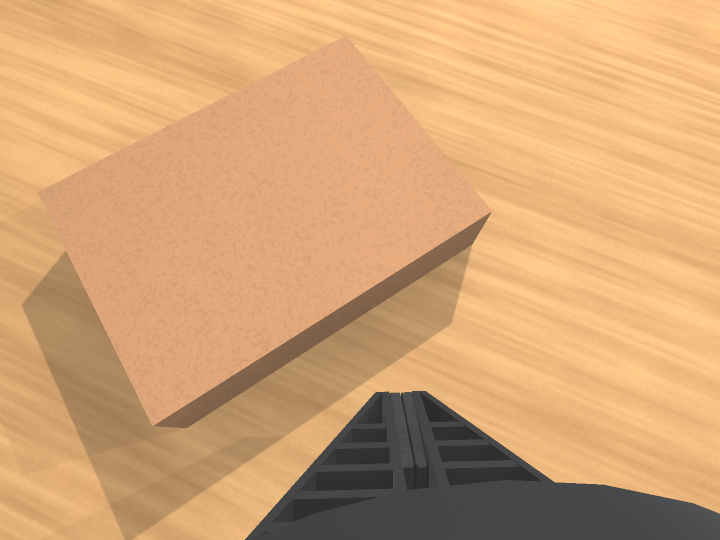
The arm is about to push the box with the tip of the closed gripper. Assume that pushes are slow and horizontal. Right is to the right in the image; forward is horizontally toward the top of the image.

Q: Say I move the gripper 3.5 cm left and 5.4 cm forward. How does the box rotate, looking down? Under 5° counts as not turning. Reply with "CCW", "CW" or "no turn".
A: no turn
